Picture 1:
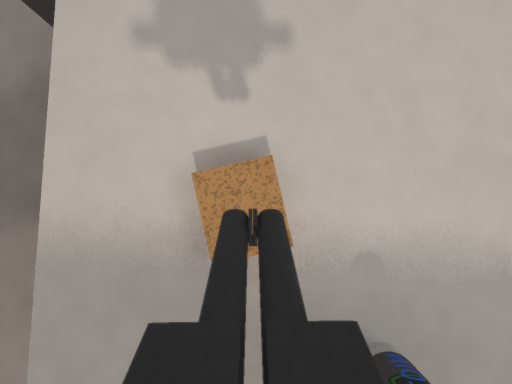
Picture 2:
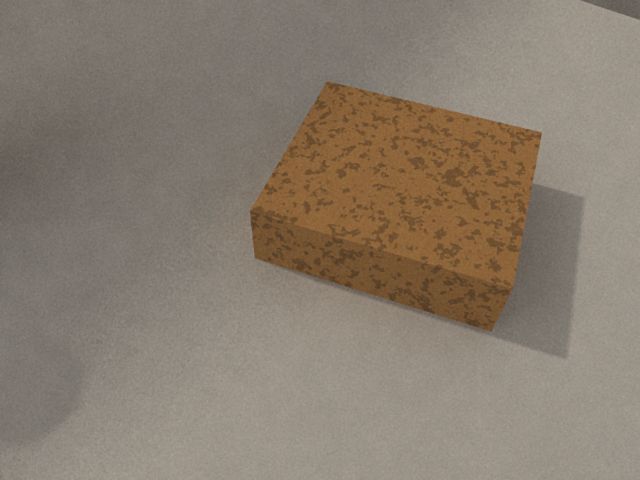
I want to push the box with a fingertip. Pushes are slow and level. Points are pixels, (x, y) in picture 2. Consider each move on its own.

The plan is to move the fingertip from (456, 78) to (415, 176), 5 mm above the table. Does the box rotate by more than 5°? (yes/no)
no

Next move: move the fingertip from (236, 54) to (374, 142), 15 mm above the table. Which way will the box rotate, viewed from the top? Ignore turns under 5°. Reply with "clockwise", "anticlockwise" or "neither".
clockwise

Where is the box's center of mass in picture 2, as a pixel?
(401, 194)

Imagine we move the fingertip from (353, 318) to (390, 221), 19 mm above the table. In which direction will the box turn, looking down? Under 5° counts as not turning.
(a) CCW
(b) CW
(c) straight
c

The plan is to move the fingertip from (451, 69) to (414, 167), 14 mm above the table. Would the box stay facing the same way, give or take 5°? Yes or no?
Yes

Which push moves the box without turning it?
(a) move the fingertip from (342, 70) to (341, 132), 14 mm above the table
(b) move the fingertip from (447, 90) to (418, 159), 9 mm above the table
(b)
